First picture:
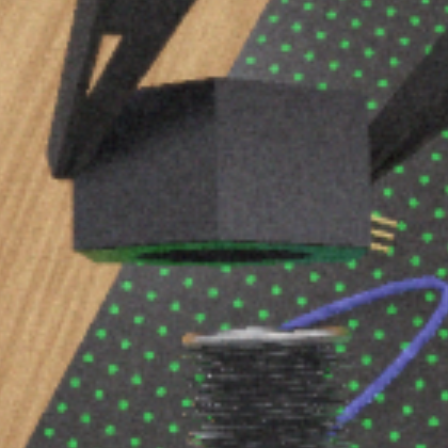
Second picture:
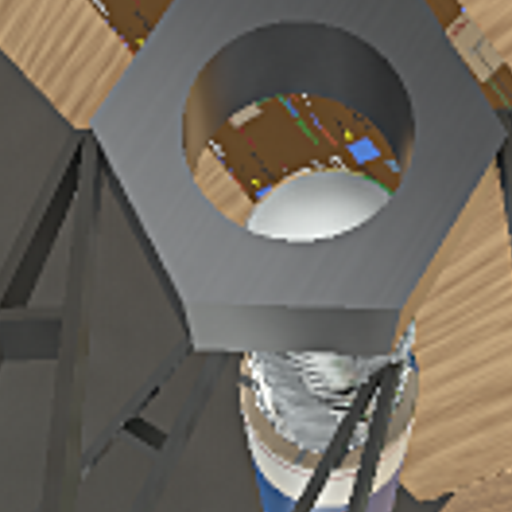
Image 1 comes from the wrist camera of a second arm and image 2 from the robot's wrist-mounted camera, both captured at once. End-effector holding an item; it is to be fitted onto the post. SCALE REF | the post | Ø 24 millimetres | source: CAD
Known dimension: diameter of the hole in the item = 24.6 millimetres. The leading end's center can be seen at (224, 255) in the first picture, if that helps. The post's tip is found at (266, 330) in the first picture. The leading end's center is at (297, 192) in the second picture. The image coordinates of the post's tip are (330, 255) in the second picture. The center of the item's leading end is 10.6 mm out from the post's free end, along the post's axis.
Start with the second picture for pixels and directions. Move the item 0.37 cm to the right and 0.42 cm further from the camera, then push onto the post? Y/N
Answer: No. That move goes the wrong way. Move the item 0.37 cm to the right and 0.42 cm nearer to the camera. Then slide it straight on.
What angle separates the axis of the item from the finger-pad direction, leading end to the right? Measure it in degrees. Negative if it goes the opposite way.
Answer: -1.2
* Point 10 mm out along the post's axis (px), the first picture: (263, 257)
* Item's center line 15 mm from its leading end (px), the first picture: (222, 147)
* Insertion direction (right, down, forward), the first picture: [0.04, 0.99, 0.10]
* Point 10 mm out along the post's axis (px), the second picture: (330, 227)
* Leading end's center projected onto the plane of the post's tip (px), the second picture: (299, 223)
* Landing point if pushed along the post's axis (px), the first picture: (227, 332)
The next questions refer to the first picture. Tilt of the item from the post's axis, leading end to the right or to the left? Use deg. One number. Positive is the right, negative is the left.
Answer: -1.9
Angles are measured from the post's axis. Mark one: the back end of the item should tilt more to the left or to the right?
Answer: left
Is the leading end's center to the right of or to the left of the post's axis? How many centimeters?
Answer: 0.53 cm left
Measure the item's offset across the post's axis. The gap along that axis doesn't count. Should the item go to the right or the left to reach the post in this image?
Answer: The right
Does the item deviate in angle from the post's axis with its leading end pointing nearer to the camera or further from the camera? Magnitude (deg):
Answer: 0.7 degrees further
